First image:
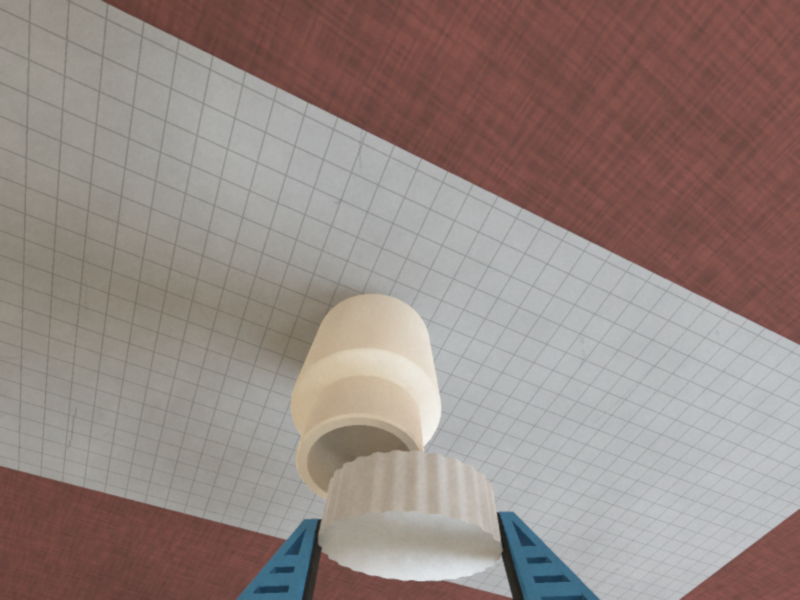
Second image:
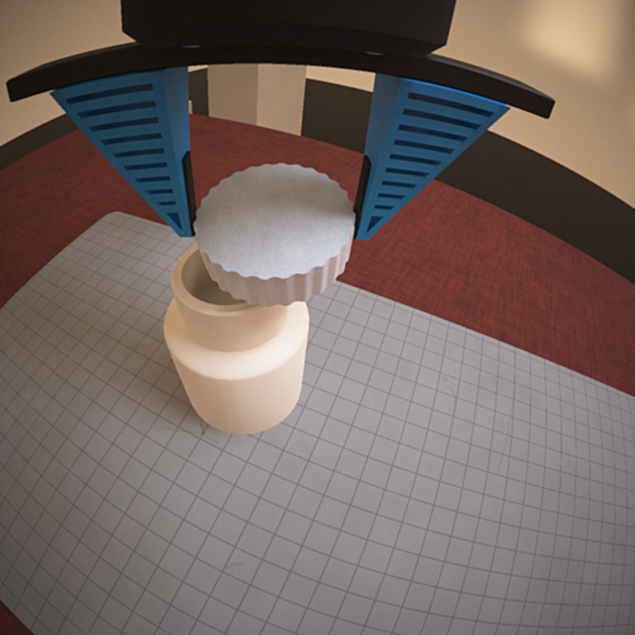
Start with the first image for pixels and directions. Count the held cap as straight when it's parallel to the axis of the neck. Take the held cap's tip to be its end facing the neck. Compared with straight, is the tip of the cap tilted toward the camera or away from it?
The tip is tilted 13.1° toward the camera.
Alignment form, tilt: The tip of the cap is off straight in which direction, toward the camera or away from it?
The tip is off straight by 13.1° toward the camera.
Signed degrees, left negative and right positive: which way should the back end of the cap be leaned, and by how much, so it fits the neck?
+3.3°
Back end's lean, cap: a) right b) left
b
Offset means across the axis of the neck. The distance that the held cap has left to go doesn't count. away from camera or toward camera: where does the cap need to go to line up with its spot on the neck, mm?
away from camera, 1.4 mm
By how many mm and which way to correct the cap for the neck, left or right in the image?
14.7 mm left
